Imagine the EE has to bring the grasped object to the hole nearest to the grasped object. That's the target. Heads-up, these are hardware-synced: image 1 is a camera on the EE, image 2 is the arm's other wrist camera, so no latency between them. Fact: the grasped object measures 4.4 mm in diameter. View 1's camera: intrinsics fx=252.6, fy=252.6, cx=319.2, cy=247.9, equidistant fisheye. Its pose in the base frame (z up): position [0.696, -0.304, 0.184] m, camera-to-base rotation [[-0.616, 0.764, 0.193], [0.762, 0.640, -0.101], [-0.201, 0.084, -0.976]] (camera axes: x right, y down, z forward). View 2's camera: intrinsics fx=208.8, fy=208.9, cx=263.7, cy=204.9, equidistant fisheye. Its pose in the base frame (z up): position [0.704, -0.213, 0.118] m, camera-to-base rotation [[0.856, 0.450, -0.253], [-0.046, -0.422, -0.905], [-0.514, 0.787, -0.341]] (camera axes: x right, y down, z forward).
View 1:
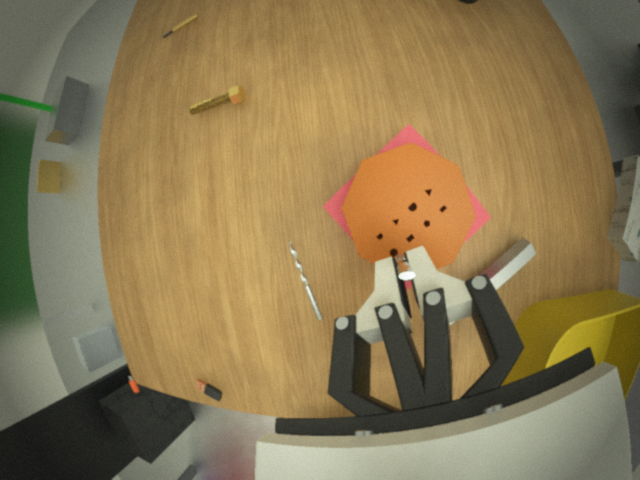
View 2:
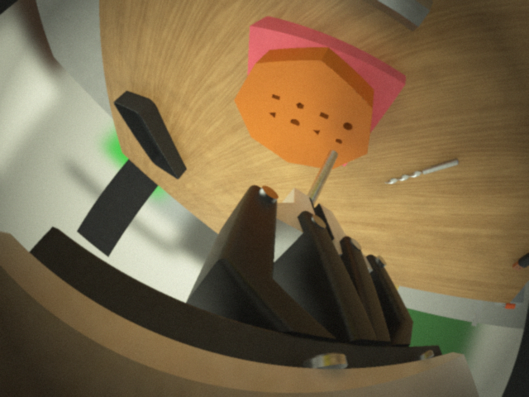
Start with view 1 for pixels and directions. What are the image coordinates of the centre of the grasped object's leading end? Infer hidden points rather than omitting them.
(400, 258)

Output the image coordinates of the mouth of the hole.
(393, 252)

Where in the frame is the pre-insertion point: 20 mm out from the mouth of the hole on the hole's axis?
(393, 259)

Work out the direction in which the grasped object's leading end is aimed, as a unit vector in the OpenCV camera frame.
[0.29, -0.03, 0.96]

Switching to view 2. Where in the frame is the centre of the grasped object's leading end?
(333, 152)

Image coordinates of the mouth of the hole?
(347, 126)

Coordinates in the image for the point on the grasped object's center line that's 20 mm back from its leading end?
(316, 189)

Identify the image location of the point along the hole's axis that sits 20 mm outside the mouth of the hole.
(340, 154)

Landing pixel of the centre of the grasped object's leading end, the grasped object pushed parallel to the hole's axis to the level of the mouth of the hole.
(342, 121)

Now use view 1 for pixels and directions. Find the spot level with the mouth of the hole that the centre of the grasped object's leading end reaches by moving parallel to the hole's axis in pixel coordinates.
(399, 250)

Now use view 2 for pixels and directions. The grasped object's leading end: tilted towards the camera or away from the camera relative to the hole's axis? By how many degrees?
towards, 4.3 degrees

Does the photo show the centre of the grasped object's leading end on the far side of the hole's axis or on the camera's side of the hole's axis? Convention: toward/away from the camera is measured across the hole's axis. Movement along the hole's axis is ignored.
camera's side

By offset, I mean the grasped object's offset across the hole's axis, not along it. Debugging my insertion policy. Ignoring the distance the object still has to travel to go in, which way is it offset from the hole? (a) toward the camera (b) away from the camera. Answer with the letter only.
a

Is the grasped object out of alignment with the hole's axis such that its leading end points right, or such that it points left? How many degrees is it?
right, 7.2 degrees
